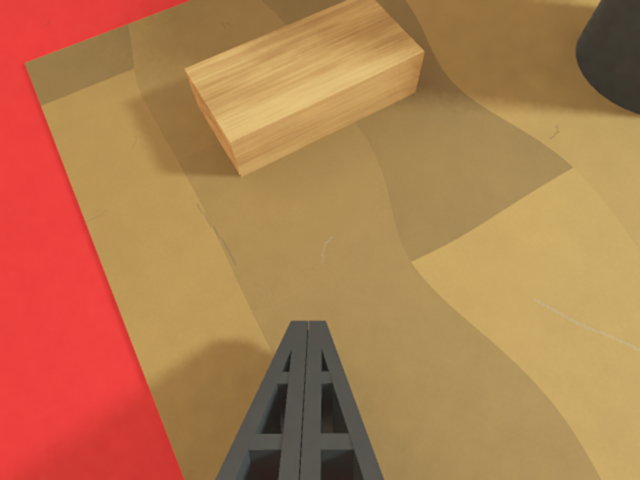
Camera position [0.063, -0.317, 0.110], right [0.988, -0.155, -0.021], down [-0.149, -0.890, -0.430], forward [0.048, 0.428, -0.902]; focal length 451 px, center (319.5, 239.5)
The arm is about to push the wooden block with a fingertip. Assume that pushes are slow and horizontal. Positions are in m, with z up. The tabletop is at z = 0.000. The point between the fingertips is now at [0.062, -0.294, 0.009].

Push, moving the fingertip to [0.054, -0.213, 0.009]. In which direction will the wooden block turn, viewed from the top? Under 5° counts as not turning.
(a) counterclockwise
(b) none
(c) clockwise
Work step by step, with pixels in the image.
The push goes from [309, 345] to [245, 81].
In the image, it goes mostly up.
The center of mass is at [306, 81].
The push's line passes left of the center of mass.
Pushing up, left of the center of mass, turns it clockwise.
Answer: c
